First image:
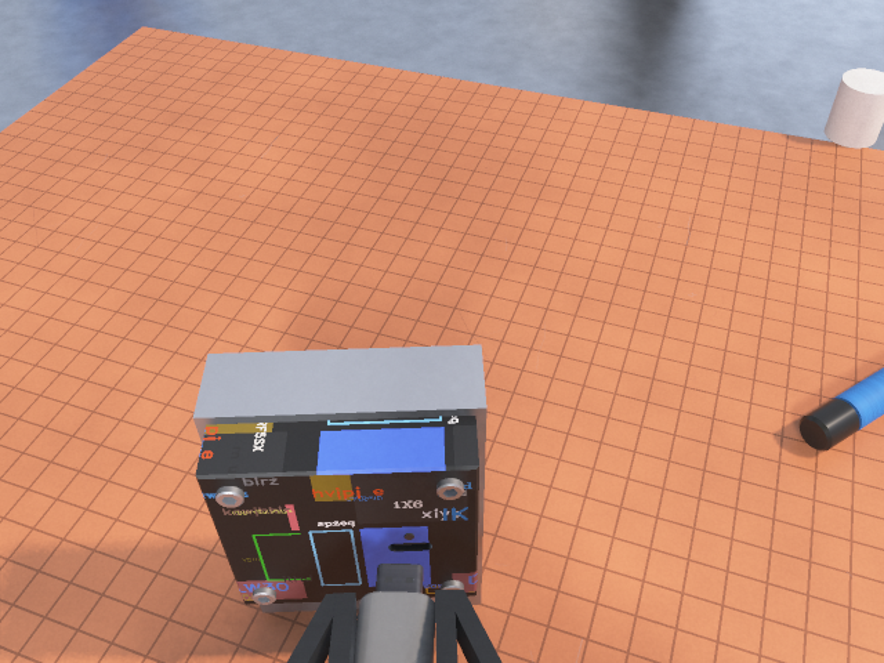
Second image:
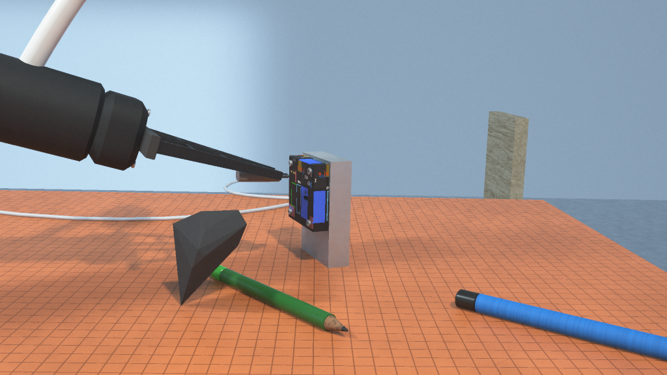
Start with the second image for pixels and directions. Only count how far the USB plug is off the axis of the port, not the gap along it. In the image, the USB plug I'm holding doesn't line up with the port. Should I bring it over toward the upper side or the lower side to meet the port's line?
lower
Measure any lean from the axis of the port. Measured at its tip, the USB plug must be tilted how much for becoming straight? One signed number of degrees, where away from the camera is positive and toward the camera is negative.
+3°
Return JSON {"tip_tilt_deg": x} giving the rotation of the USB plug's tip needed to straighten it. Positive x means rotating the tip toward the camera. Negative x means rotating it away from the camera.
{"tip_tilt_deg": -3}
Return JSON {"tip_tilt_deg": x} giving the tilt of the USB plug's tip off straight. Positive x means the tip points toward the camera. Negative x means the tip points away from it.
{"tip_tilt_deg": 3}
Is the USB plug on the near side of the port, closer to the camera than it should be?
Yes
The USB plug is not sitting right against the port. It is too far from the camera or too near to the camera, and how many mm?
Too near to the camera, by 2.4 mm.
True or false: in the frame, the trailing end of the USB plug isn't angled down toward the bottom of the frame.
True
